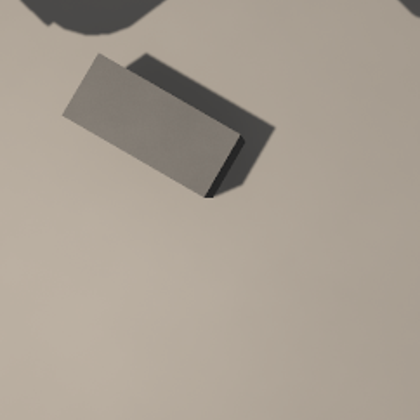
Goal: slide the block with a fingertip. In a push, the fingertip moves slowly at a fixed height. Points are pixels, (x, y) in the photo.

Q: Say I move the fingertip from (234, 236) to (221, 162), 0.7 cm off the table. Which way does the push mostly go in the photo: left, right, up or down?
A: up

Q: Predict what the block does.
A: It slides, and turns counterclockwise by about 10° (seen from above).
